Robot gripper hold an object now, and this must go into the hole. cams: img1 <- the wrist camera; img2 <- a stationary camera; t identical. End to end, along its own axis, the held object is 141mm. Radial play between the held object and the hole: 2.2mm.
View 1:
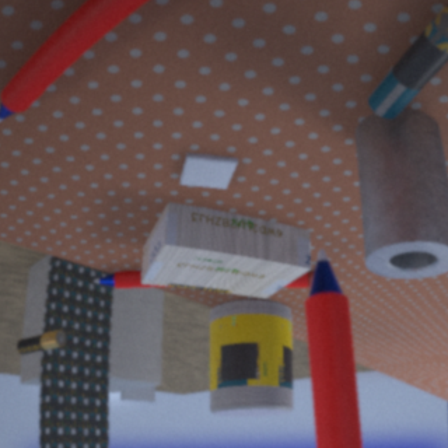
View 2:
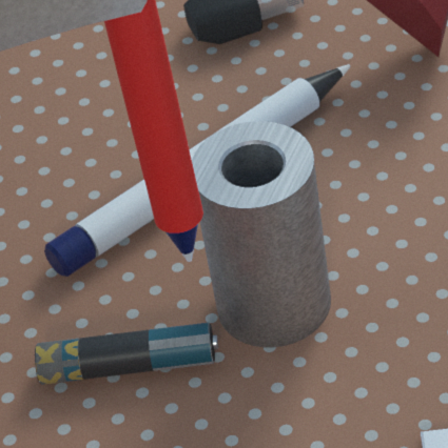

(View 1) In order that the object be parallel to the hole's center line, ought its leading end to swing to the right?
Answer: yes
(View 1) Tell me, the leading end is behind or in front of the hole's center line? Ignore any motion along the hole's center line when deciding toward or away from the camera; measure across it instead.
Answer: in front
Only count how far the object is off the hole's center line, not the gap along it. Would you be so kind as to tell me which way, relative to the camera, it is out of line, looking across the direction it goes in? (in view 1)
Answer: Toward the camera
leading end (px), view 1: (321, 249)
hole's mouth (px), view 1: (413, 262)
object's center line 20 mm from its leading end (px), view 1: (328, 325)
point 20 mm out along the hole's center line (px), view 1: (418, 322)
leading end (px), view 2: (189, 260)
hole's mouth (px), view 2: (252, 163)
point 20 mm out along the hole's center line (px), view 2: (242, 102)
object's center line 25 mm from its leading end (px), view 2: (169, 177)
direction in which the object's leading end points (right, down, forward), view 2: [0.09, 0.75, 0.65]
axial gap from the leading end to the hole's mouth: 8.6 mm
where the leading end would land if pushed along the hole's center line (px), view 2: (194, 285)
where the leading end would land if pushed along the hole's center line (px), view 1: (320, 219)
